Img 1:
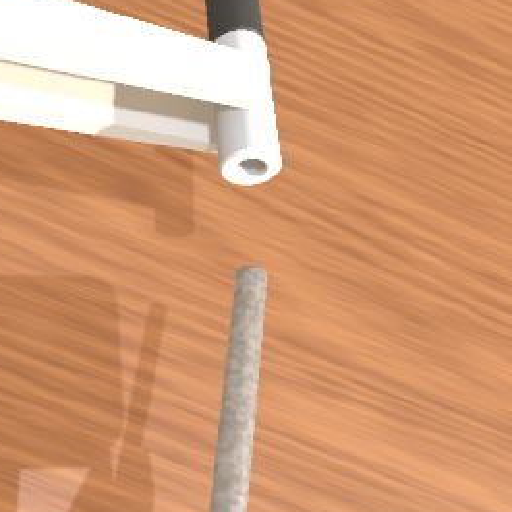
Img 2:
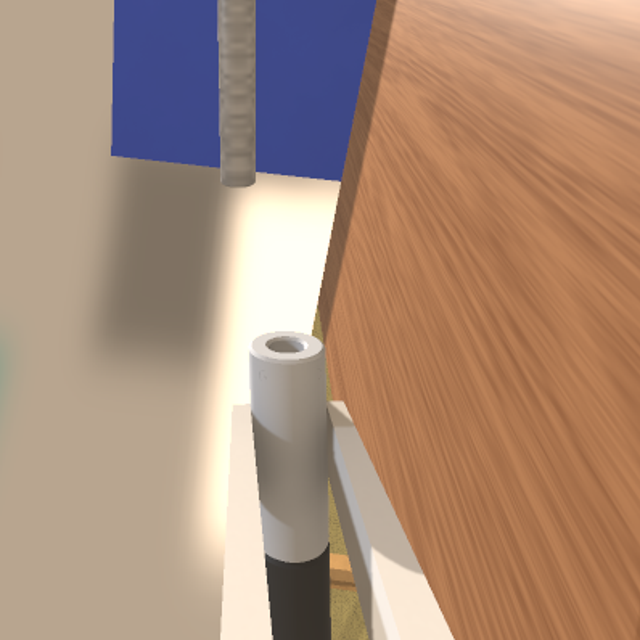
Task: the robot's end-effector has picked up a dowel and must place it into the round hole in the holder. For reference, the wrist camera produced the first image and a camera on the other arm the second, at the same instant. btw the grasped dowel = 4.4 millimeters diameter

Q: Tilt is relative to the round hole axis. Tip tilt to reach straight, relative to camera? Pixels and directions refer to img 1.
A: 3.1° toward the camera.

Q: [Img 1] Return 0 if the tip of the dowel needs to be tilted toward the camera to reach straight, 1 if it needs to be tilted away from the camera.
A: 0

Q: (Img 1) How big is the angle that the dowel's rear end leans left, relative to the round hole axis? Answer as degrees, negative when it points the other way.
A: 9.9

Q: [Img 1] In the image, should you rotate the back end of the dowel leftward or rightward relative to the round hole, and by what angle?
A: Rightward, 9.9°

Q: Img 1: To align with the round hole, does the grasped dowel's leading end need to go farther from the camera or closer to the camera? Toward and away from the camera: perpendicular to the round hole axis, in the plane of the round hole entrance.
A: Farther
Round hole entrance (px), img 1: (250, 169)
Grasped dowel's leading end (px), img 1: (251, 272)
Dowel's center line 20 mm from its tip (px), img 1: (238, 409)
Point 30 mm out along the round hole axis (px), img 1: (269, 337)
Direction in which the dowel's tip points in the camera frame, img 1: [0.18, -0.85, 0.49]
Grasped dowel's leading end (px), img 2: (238, 183)
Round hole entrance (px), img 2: (286, 344)
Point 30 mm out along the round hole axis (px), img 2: (281, 123)
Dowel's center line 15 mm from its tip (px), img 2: (237, 62)
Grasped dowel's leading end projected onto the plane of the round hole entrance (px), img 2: (243, 358)
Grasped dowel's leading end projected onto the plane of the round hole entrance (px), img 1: (238, 144)

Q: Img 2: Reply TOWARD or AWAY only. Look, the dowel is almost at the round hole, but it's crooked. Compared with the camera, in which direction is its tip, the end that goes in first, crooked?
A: AWAY

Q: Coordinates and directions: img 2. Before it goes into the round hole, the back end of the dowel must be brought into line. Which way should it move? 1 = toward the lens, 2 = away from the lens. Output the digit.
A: 2
